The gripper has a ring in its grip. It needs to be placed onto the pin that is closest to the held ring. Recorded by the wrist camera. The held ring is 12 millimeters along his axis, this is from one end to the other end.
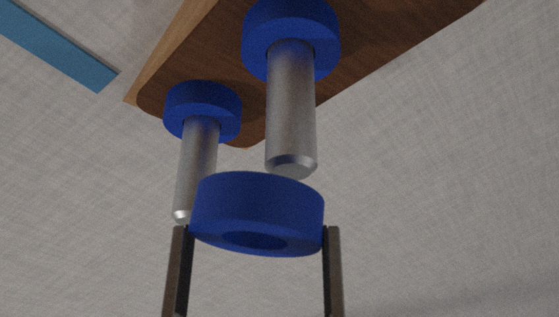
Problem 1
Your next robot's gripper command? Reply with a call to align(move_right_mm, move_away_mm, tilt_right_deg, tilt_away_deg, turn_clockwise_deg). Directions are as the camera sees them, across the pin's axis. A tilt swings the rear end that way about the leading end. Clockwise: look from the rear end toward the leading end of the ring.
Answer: align(8.6, 5.9, 6, -2, 0)
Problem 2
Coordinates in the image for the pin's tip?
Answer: (291, 172)
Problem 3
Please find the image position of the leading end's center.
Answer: (260, 197)
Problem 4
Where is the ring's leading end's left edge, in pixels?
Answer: (198, 189)
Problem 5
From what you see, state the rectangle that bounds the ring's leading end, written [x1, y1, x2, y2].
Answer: [198, 170, 324, 217]
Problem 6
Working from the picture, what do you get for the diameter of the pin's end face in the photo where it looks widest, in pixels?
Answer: 40
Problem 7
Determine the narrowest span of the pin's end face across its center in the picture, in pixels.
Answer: 18
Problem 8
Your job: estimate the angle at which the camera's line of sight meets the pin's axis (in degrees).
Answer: 64.0
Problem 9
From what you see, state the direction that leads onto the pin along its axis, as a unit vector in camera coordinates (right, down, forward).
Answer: [0.02, -0.88, 0.47]
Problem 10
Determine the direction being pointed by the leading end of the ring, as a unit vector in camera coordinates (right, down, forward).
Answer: [0.12, -0.89, 0.44]
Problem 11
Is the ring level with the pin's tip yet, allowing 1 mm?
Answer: No
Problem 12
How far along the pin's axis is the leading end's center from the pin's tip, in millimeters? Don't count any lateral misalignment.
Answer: 11 mm
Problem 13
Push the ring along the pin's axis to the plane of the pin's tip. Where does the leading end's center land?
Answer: (262, 163)
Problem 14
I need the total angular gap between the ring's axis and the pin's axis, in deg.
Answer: 6.5
